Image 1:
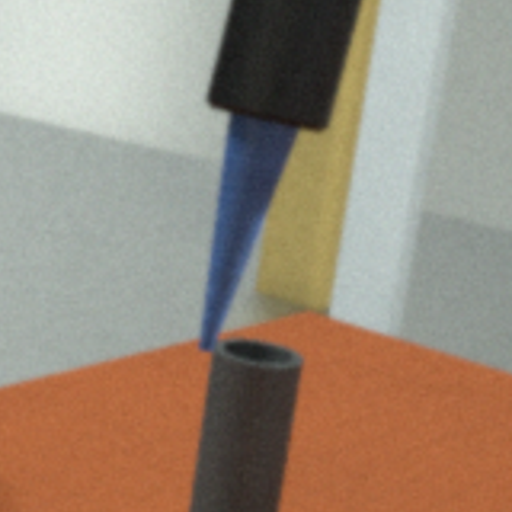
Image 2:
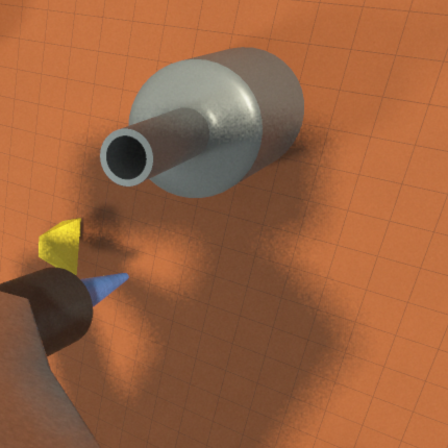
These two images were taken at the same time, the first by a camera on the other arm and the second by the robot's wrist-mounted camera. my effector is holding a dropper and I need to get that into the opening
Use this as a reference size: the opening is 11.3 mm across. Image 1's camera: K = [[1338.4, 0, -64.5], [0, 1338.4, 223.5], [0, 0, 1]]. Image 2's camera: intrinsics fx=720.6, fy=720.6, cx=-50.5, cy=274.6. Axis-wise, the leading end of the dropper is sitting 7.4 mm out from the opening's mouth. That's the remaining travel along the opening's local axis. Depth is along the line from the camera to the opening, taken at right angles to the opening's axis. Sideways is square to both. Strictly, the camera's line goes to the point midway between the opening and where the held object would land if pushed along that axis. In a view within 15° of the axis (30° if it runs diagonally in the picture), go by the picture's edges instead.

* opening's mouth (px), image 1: (257, 352)
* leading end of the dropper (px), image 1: (205, 350)
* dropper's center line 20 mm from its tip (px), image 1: (239, 217)
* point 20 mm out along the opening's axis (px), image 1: (275, 235)
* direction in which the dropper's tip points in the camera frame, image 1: [-0.22, 0.97, 0.14]
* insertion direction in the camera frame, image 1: [-0.09, 0.97, 0.22]
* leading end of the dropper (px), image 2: (124, 276)
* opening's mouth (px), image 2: (125, 157)
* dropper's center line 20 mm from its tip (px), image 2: (88, 292)
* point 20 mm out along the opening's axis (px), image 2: (85, 174)
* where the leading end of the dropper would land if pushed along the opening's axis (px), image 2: (138, 267)
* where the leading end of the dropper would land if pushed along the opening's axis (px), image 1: (198, 398)
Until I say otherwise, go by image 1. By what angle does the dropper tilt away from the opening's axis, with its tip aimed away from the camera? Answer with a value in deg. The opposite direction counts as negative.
-6
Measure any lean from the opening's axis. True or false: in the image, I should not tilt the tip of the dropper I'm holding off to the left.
True
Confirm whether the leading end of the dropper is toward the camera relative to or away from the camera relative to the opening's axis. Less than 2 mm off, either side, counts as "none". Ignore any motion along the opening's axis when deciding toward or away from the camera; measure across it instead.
toward
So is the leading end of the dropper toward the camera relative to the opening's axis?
yes
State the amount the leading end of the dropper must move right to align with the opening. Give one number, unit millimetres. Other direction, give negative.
7.9
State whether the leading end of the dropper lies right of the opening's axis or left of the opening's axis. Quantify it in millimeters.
left, 7.9 mm
